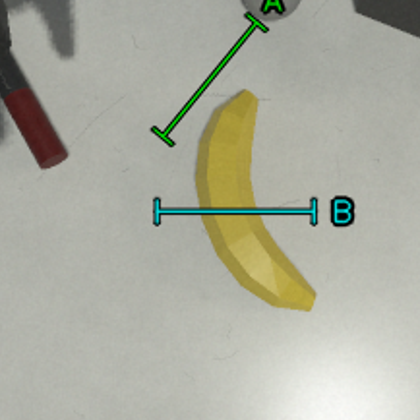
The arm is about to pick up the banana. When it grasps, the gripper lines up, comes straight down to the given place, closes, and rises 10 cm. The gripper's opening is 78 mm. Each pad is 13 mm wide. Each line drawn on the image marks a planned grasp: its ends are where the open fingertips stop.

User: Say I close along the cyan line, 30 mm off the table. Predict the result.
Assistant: The fingers miss it, and close on air.
